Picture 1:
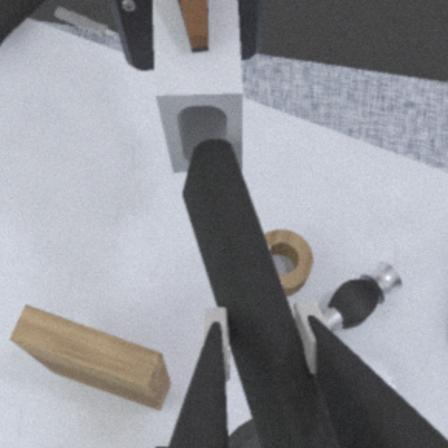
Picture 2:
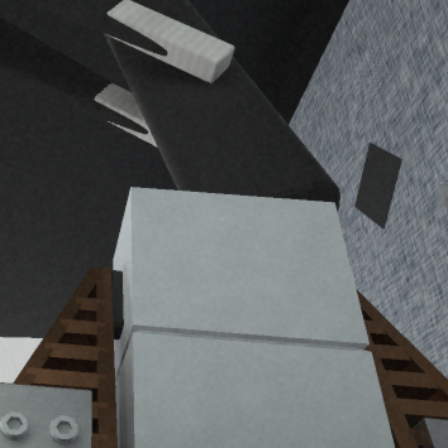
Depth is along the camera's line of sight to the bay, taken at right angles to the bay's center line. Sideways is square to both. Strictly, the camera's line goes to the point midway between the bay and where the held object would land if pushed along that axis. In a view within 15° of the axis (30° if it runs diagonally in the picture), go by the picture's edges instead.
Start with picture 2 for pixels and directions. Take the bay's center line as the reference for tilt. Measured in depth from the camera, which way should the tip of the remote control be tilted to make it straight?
Away from the camera
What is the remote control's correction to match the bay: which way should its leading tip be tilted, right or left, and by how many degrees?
Left, 14 degrees
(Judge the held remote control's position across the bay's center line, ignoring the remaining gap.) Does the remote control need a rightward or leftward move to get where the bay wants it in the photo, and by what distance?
Leftward, 12 mm
